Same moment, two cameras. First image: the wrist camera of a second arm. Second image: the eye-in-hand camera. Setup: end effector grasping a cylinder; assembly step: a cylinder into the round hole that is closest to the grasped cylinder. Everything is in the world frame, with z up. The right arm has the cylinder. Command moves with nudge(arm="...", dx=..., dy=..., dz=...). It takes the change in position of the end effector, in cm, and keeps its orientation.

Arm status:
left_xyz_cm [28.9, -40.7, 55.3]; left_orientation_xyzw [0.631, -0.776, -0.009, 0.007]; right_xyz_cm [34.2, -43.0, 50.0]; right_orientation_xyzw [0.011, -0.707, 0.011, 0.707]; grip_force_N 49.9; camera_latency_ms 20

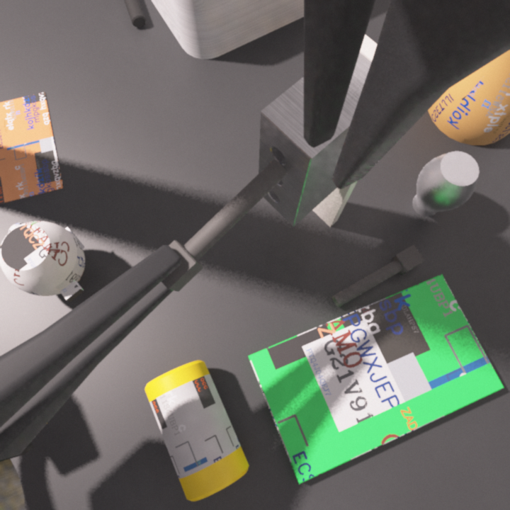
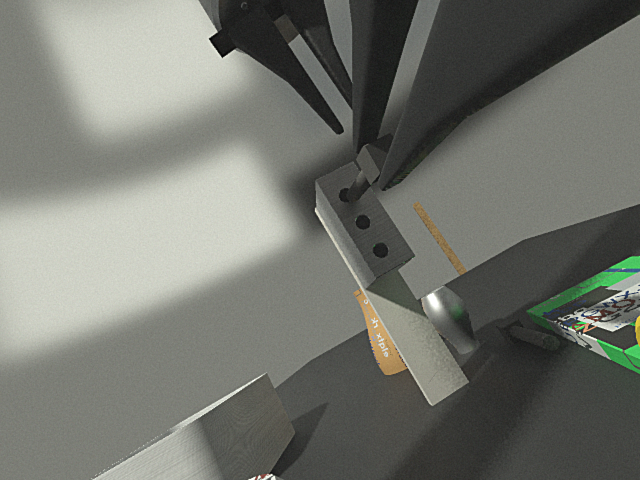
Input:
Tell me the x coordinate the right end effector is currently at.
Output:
34.2
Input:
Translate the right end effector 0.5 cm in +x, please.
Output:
nudge(arm="right", dx=0.5, dy=0.0, dz=0.0)
